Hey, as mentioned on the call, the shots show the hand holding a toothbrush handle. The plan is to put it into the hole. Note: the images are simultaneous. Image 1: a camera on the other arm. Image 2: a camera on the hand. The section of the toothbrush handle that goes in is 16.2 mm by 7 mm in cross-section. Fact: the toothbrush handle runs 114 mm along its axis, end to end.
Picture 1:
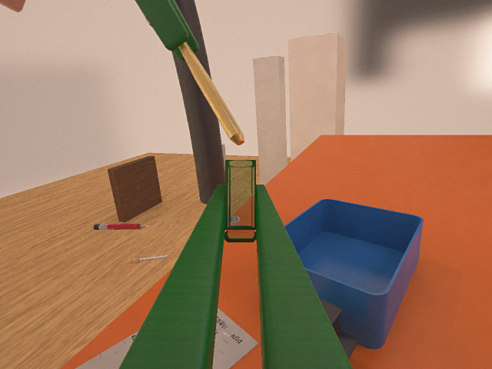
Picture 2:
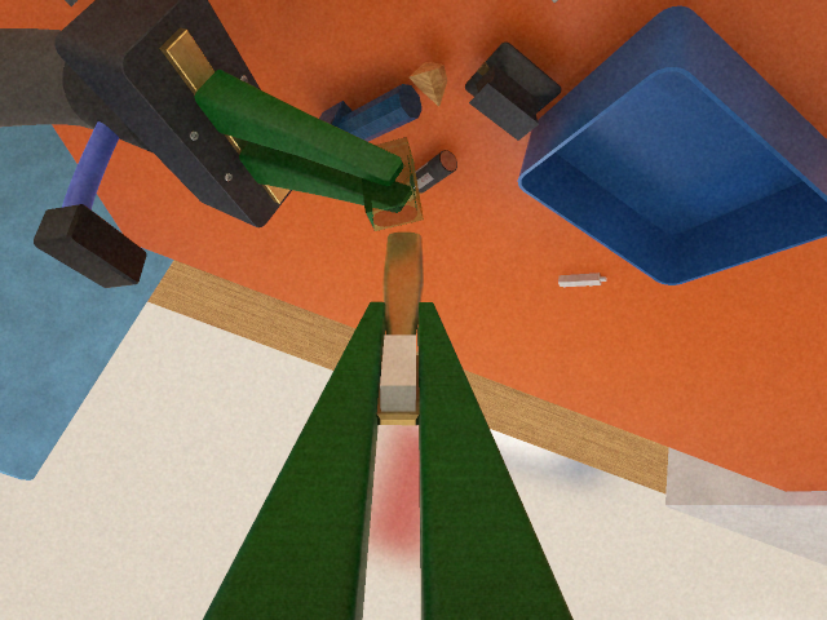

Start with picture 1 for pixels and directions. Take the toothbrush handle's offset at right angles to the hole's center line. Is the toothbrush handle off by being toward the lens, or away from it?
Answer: Away from the lens, 3 mm.
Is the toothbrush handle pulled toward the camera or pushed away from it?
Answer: pushed
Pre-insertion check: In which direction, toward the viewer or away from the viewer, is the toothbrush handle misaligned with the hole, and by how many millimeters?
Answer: Away from the viewer, 3 mm
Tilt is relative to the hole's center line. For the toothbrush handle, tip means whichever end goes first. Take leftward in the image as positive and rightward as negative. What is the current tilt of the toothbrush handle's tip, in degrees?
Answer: -30°
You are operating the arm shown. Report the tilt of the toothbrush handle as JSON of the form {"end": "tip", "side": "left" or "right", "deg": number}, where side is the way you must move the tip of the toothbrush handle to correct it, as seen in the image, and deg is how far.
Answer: {"end": "tip", "side": "left", "deg": 30}
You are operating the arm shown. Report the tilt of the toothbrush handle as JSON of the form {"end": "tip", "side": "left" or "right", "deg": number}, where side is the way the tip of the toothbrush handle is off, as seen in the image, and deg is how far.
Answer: {"end": "tip", "side": "right", "deg": 30}
